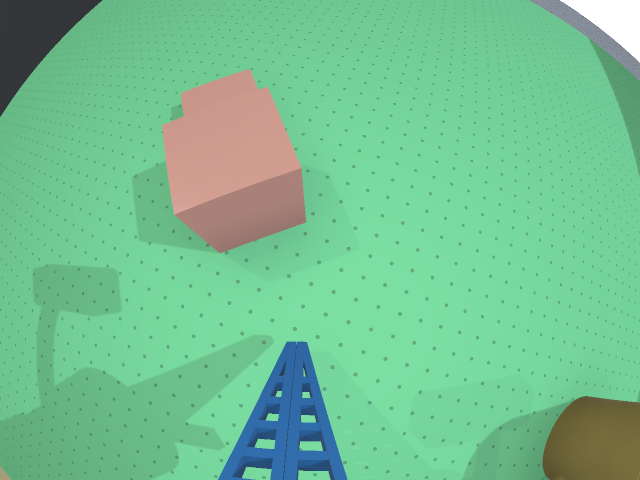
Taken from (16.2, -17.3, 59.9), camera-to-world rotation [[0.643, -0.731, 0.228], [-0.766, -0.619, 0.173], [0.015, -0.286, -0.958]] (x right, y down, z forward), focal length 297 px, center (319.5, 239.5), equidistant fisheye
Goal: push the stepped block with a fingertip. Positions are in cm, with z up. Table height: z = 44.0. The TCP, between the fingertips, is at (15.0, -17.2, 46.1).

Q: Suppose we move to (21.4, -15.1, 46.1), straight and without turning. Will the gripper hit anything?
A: No.
